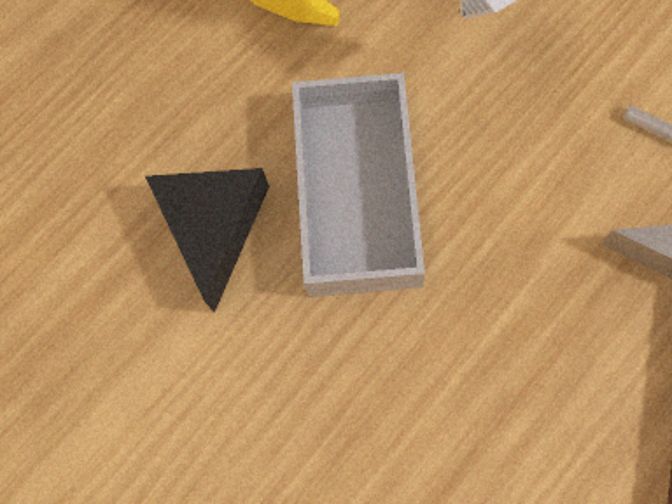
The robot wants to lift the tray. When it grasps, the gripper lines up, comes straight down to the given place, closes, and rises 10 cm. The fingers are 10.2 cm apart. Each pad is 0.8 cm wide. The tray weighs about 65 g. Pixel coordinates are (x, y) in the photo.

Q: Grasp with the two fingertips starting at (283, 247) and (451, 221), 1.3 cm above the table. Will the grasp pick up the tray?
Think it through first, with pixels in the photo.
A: Way in: clear.
The fingers overlap it by 2.1 cm from their tips.
Width at the pads: 6.8 cm
Once gripped, the pads press on it head-on.
Weight: about 65 g
Center of mass: (357, 186), 3.1 cm horizontally from the middle of where it's gripped
The pads can hold that.
Answer: Yes.
